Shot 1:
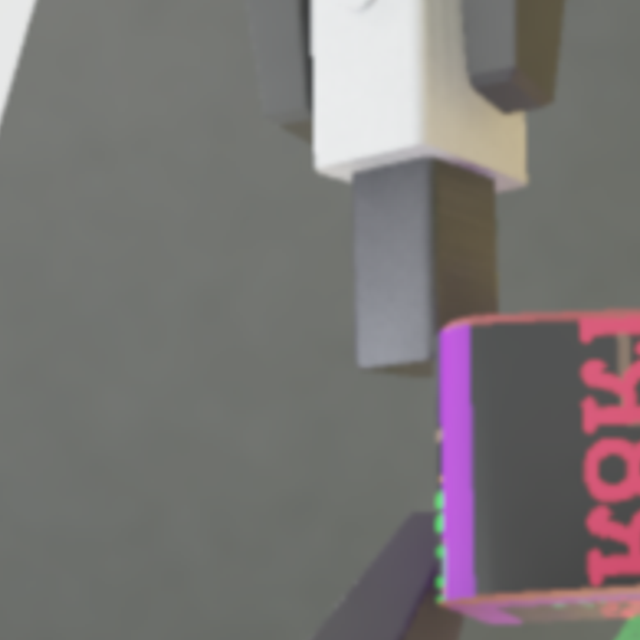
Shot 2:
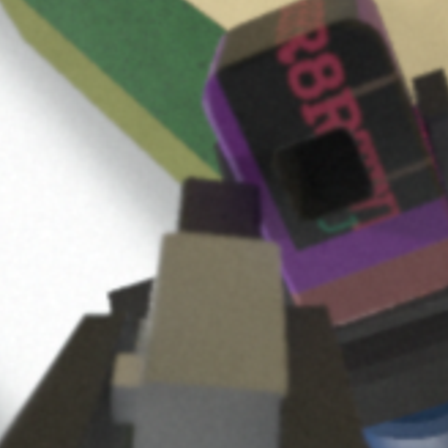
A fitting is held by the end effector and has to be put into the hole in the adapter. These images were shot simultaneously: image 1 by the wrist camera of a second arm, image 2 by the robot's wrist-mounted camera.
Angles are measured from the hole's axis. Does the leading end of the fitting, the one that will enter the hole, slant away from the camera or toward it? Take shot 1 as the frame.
away
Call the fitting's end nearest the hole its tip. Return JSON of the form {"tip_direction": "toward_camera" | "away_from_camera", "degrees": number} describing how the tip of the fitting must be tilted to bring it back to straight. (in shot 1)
{"tip_direction": "toward_camera", "degrees": 7}
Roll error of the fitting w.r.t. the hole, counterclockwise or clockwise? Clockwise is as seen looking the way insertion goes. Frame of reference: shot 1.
Clockwise
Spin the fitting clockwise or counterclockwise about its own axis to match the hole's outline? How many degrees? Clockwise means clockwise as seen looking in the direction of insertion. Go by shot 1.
31° counterclockwise
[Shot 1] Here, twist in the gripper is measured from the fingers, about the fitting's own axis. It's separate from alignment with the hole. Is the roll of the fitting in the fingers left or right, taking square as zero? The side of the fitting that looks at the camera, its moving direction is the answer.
Left
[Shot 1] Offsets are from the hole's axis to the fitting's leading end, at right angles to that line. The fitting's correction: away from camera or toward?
Toward the camera.
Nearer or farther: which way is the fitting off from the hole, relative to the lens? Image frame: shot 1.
Farther
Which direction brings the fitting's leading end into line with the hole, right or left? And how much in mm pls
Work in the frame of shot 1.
14 mm right
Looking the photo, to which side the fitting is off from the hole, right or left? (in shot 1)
Left
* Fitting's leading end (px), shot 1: (429, 369)
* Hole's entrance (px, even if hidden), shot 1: (582, 380)
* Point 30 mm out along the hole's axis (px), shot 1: (571, 87)
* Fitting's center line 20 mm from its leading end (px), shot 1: (424, 162)
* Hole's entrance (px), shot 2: (324, 175)
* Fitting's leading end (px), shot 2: (218, 212)
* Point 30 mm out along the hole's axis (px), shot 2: (326, 286)
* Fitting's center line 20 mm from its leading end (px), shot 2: (213, 303)
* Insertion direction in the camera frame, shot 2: [-0.03, -0.43, 0.90]
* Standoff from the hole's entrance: 2 mm
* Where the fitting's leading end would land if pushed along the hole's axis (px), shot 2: (219, 206)
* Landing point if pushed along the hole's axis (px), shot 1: (429, 389)
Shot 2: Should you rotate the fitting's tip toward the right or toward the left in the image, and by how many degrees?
Toward the right, 4°
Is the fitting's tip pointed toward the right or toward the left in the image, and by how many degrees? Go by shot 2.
Toward the left, 4°
